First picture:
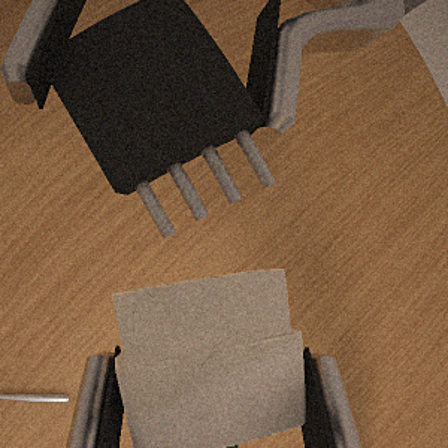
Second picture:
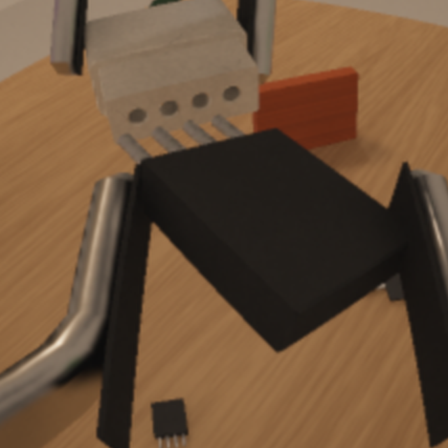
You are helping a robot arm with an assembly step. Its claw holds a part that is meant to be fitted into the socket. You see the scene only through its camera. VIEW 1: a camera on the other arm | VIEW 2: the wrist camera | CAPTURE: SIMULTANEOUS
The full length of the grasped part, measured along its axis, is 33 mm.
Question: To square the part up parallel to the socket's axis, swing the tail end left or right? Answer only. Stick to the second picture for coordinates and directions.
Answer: left

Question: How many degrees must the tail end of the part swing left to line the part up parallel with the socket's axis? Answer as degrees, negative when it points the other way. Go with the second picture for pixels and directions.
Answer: 20

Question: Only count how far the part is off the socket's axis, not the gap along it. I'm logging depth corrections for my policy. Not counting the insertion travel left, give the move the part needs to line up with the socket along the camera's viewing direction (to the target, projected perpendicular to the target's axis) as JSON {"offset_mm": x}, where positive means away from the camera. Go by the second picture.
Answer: {"offset_mm": 4}

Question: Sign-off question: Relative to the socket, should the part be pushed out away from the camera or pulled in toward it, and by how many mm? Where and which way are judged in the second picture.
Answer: Out away from the camera, 4 mm

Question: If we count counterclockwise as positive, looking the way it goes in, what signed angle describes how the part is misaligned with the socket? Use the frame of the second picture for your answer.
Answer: -19°

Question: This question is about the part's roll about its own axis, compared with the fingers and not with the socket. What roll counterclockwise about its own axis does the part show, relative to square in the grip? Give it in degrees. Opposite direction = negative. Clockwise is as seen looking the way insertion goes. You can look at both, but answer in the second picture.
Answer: -17
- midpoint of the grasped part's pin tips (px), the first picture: (219, 209)
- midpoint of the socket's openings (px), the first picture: (196, 280)
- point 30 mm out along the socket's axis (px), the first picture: (166, 90)
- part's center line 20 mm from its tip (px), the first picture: (149, 89)
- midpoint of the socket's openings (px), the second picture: (185, 105)
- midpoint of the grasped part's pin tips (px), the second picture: (173, 129)
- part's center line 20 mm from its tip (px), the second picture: (272, 215)
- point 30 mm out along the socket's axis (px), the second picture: (251, 259)
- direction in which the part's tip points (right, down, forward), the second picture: [-0.65, -0.54, 0.54]
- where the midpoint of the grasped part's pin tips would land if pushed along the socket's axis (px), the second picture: (159, 91)
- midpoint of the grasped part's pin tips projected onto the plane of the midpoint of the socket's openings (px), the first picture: (229, 276)

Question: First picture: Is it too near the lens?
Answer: Yes

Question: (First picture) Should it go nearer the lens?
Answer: No

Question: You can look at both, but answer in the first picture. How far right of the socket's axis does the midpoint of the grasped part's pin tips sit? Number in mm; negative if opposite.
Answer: 5
